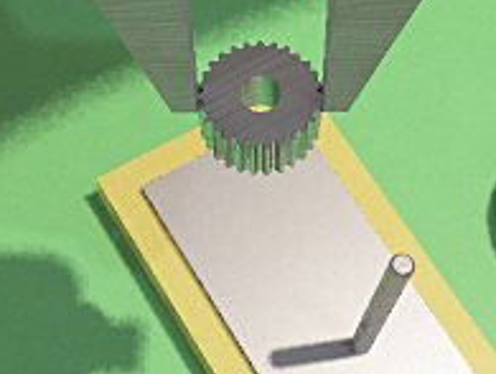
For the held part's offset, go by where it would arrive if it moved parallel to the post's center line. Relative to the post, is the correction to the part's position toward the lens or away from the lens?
Toward the lens
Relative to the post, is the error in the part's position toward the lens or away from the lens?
Away from the lens
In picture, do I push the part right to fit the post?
Yes
